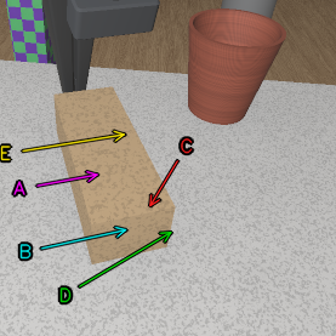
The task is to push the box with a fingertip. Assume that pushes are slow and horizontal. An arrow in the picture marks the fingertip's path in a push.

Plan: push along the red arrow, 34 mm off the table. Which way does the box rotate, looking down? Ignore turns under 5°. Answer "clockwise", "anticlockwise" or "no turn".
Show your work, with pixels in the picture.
The push goes from [177, 160] to [150, 205].
In the picture, it goes mostly down.
The center of mass is at [103, 161]. Projected to the push's height, it's at [104, 150].
The push's line passes right of the center of mass.
Pushing down, right of the center of mass, turns it clockwise.
Answer: clockwise
